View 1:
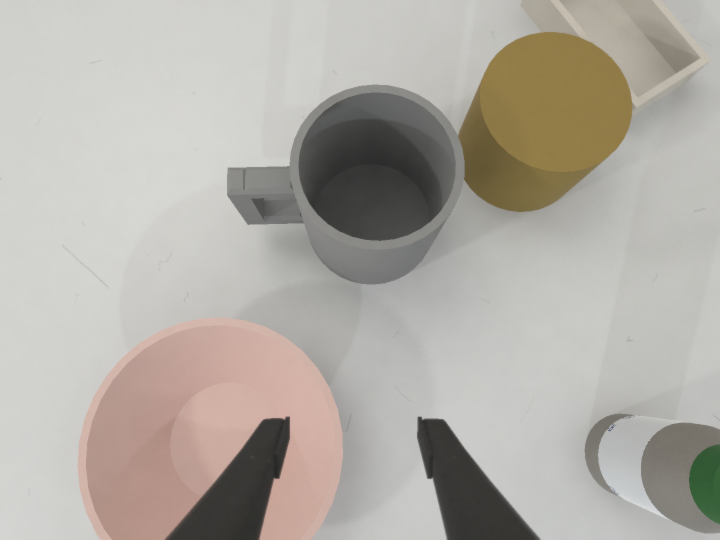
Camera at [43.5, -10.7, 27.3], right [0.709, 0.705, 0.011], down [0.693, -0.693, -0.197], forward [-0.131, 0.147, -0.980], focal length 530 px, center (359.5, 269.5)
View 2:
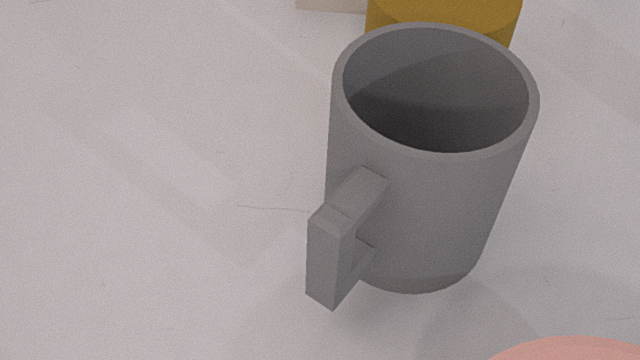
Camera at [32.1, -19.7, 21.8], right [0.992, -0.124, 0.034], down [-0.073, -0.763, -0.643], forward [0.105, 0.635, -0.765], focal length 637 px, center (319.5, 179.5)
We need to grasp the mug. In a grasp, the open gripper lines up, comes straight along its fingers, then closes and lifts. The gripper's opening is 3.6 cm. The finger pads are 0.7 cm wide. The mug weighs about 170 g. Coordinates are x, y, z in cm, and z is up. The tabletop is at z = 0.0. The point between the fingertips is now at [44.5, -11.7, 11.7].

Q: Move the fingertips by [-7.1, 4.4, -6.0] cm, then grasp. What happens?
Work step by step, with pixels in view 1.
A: Open fingertips: [266, 214] and [351, 214]
Their height above the table: 5.7 cm
Way in: clear.
The fingers overlap it by 2.3 cm from their tips.
Width at the pads: 1.0 cm
Once gripped, the pads press on it about 10° from head-on.
Weight: about 170 g
Center of mass: [359, 201]
The pads can hold that.
Answer: It's held firmly, and lifts cleanly.

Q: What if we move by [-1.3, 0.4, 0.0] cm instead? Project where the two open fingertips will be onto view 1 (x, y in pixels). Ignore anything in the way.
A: [270, 384] and [395, 384]

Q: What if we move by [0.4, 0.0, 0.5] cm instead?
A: [297, 438] and [429, 439]

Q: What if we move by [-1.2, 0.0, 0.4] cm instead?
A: [258, 396] and [387, 396]

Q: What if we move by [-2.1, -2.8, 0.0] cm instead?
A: [165, 444] and [293, 445]

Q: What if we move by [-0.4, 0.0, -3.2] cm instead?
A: [292, 408] and [397, 409]

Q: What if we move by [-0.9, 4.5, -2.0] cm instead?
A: [373, 302] and [481, 303]

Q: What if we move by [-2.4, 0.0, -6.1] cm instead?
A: [266, 368] and [356, 369]

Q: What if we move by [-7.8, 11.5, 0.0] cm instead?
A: [377, 2] and [484, 3]
